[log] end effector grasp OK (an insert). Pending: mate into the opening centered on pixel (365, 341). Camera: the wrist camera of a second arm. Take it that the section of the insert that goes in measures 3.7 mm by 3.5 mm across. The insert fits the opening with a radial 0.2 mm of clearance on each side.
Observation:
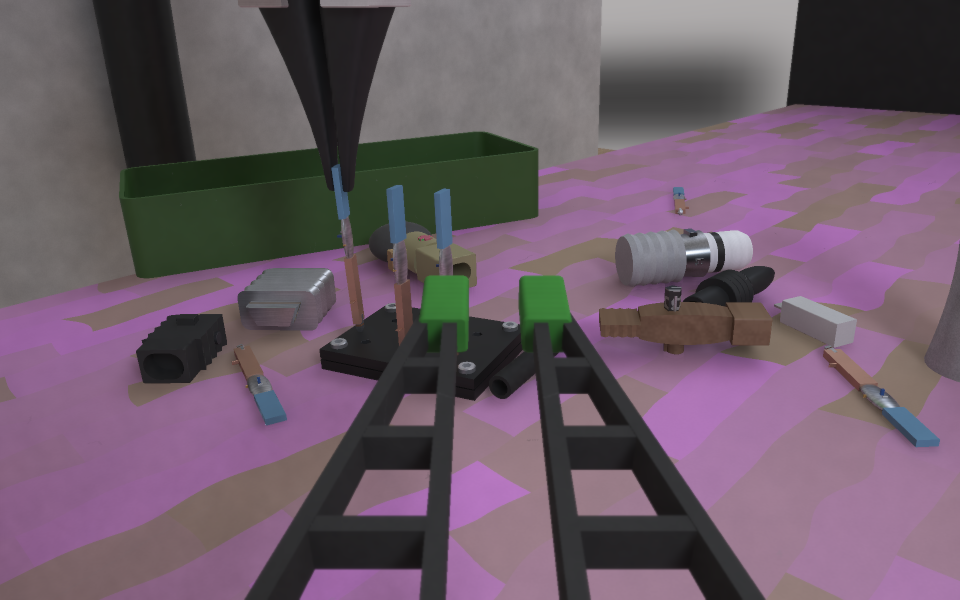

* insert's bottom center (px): [360, 331]
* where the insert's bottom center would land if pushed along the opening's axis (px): [360, 331]
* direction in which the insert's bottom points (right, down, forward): [0.07, 0.93, 0.37]
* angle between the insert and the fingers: 4°
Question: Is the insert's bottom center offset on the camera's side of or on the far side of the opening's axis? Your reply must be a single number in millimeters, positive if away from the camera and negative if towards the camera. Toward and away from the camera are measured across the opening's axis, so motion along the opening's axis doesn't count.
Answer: +10.5
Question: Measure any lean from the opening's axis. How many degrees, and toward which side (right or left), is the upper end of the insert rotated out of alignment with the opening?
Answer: 2° to the left
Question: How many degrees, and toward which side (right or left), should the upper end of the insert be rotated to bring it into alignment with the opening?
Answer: 2° to the right
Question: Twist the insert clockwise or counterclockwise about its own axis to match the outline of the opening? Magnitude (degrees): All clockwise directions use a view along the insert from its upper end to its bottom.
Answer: Unclear from this view: somewhere between 24° clockwise and 27° counterclockwise. I'd look again from closer, or from another side.
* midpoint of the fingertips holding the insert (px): [340, 190]
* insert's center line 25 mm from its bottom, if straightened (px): [354, 274]
